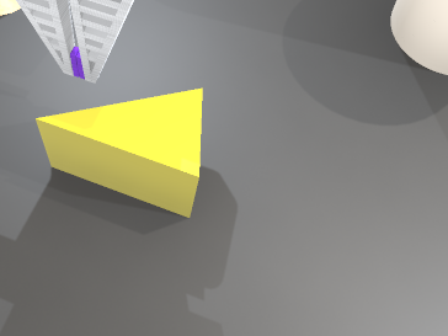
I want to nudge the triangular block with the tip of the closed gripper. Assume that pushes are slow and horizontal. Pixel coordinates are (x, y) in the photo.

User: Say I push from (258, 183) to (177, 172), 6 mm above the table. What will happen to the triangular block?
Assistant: It slides along with almost no turn.
